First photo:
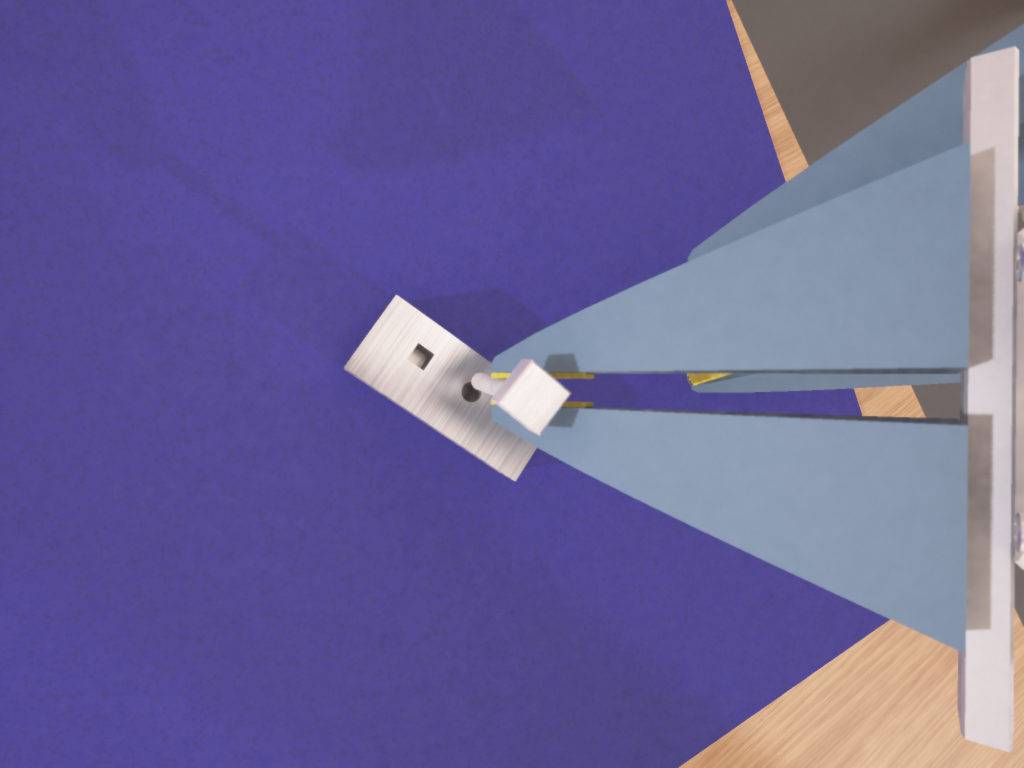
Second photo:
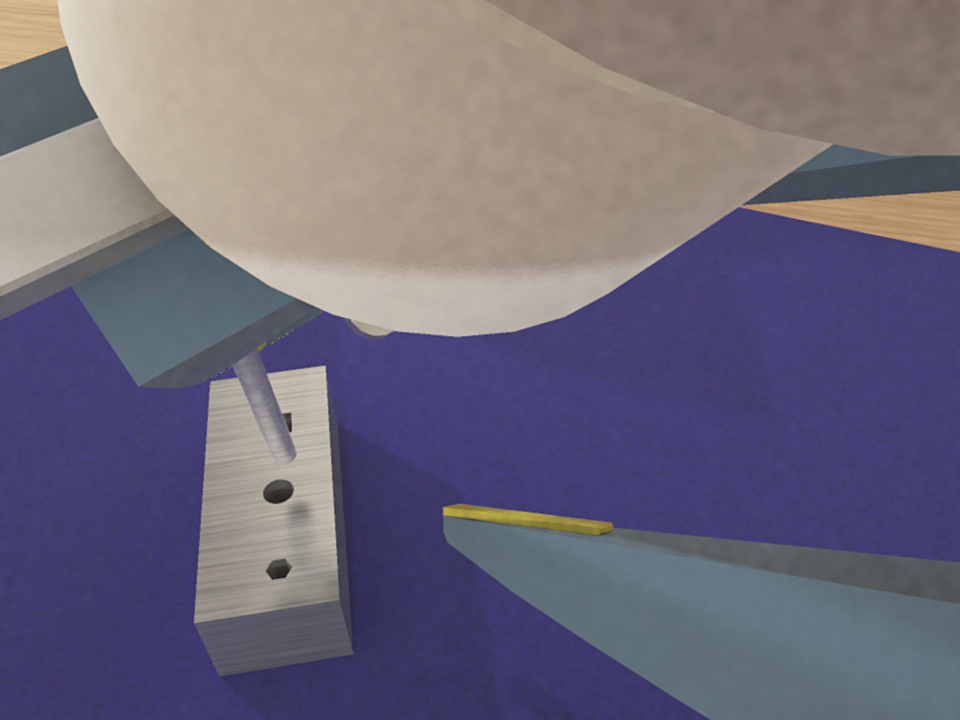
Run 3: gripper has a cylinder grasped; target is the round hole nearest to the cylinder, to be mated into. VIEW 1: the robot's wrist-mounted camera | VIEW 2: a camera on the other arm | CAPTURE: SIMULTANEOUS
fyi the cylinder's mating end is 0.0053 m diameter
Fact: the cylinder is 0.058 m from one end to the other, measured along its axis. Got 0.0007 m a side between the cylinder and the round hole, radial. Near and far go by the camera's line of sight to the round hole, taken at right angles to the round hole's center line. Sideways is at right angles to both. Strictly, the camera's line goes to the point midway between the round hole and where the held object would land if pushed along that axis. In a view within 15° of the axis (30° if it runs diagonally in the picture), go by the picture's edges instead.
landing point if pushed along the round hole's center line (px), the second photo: [292, 483]
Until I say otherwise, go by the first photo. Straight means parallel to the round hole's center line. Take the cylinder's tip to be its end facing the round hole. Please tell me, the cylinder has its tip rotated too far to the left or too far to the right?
Too far to the right.
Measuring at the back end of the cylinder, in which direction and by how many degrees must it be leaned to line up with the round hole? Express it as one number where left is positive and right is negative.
-2°
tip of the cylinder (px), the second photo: [284, 456]
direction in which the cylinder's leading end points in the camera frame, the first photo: [-0.26, -0.06, 0.96]
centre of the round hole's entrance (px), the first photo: [471, 392]
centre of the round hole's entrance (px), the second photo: [278, 491]
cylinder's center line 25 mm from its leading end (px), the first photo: [498, 387]
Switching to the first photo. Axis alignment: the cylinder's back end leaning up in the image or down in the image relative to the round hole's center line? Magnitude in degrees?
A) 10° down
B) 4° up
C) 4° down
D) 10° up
C
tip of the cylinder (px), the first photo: [479, 381]
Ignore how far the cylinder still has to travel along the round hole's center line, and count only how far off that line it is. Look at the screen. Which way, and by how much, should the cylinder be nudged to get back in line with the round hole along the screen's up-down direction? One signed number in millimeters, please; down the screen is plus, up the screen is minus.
+3.4 mm
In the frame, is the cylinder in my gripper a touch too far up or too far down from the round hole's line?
up
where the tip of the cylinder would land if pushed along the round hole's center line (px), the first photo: [473, 381]
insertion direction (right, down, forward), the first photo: [-0.29, 0.00, 0.96]
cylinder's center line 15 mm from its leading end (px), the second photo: [265, 408]
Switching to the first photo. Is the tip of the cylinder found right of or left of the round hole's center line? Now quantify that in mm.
0.5 mm right
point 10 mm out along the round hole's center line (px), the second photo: [269, 461]
